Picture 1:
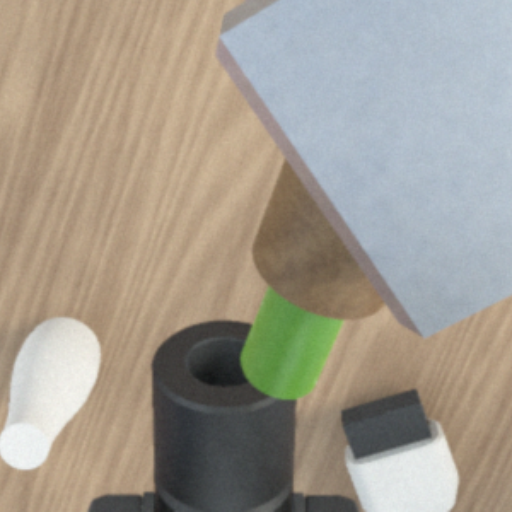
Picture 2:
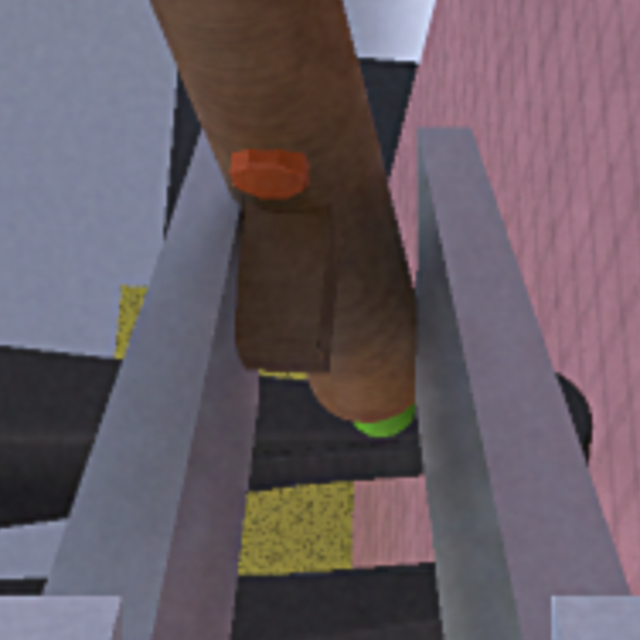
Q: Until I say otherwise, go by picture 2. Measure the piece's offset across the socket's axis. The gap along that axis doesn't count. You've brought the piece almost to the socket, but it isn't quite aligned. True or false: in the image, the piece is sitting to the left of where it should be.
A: True

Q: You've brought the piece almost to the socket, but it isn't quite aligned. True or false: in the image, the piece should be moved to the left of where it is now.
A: False

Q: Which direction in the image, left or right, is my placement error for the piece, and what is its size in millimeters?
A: Left, 13.1 mm

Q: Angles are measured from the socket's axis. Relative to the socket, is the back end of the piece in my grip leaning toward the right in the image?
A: No

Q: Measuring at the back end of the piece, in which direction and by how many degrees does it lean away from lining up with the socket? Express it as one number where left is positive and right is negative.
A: +4.8°

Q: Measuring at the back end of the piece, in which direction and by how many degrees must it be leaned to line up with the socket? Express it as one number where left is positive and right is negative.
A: -4.8°

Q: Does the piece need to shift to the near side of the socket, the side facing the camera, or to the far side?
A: far

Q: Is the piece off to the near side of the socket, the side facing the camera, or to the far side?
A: near

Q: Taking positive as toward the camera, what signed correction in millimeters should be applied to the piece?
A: -5.8 mm

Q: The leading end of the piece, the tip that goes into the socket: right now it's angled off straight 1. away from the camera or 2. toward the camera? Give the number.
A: 1

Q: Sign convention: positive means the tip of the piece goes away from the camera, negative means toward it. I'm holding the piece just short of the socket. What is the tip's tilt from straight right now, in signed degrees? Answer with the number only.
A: 16.6

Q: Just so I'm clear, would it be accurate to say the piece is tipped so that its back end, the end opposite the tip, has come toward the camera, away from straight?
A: Yes
